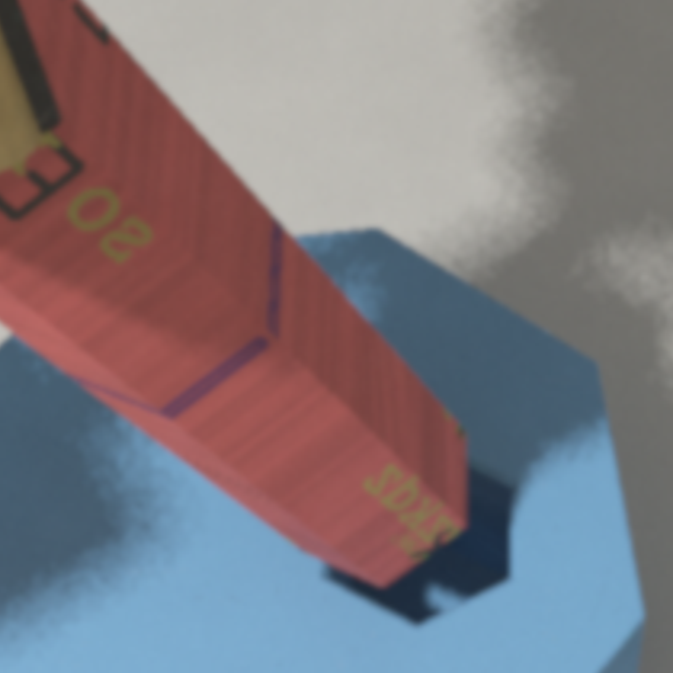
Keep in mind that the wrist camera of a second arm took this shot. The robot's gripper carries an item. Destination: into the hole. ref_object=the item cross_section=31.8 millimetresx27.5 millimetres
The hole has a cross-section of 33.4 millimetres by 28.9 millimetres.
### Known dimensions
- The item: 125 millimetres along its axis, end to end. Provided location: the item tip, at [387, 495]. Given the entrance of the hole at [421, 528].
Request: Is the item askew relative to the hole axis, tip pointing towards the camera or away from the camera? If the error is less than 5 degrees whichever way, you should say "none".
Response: none
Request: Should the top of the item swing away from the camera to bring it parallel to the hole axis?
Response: Yes
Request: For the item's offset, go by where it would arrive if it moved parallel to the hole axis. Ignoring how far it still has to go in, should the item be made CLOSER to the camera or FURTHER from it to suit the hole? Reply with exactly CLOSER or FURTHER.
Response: CLOSER
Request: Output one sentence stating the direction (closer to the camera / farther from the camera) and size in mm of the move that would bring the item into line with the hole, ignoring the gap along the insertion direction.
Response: Move it 3.2 mm closer to the camera.
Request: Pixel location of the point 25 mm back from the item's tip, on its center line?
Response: [314, 428]
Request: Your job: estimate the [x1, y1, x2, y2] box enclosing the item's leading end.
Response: [314, 415, 462, 577]
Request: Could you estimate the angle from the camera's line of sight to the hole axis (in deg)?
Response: 30
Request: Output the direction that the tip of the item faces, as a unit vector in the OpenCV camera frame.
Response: [0.32, 0.34, 0.88]
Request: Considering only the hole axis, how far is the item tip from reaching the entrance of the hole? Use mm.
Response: 6.3 mm
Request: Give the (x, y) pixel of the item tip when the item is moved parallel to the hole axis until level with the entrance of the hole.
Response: [390, 515]
